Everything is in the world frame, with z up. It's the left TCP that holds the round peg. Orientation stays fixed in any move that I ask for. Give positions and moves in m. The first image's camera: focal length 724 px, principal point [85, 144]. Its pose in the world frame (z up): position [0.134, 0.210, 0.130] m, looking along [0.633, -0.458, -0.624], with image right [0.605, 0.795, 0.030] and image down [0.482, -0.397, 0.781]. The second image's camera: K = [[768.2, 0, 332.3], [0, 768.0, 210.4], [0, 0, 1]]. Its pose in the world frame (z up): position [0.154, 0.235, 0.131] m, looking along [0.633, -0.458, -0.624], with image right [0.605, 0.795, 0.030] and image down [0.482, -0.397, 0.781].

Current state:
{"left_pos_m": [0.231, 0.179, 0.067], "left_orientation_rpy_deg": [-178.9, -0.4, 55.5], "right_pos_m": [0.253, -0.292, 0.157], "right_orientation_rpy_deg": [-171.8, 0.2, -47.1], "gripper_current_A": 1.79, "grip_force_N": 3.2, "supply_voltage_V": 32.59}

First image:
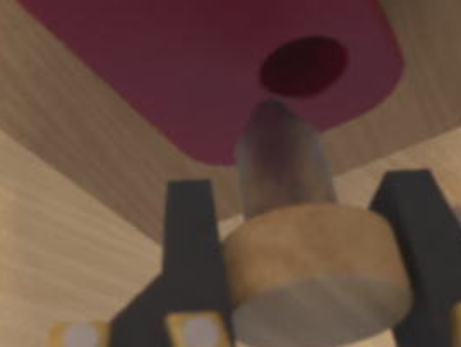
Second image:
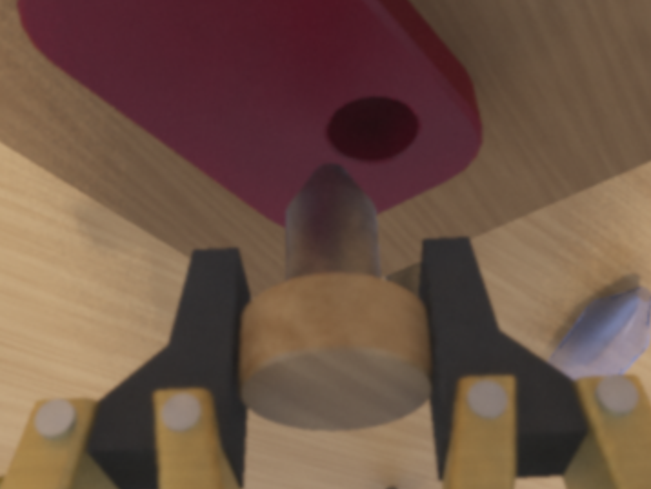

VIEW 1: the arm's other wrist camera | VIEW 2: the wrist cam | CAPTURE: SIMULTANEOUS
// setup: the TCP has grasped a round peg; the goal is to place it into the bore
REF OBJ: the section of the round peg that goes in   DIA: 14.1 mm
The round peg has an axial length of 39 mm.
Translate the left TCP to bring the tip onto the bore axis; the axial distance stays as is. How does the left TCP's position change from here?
[0.003, 0.007, 0.000]

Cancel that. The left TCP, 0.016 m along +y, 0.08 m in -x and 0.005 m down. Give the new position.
[0.151, 0.195, 0.062]
